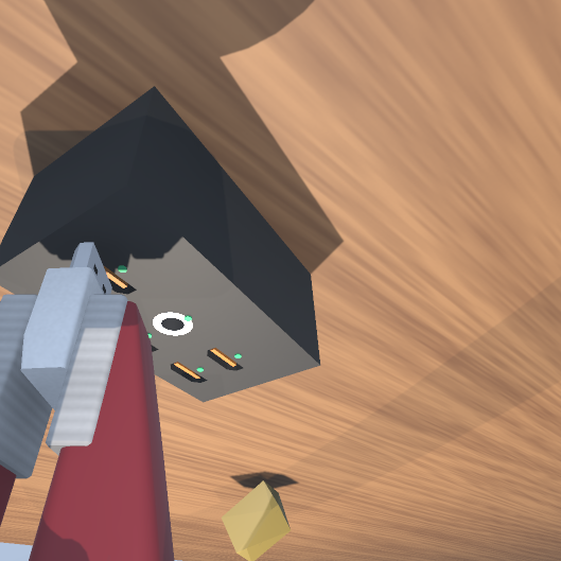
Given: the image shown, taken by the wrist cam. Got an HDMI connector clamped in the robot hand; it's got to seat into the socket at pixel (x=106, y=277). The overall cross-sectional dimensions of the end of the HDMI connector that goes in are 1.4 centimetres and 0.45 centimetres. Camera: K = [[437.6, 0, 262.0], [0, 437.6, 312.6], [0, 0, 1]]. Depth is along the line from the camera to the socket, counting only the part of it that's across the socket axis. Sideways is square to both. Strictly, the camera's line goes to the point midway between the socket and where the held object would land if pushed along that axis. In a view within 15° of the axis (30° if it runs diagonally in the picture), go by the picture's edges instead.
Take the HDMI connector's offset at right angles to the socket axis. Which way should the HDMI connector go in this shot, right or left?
It should go right.
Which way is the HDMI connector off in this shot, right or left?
It's off to the left.
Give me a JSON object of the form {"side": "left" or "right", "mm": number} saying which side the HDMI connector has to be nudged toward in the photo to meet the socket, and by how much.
{"side": "right", "mm": 3.3}
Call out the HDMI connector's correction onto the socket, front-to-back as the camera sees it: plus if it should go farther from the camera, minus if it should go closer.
+5.0 mm
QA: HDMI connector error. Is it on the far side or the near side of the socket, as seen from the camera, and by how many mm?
Near side, 5.0 mm
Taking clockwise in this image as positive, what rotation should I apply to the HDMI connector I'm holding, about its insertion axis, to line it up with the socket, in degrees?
-33°
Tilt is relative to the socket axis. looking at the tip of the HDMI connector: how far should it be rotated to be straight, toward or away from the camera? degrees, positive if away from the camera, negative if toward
-2°
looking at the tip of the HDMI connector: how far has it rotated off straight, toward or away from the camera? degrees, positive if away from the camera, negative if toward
+2°
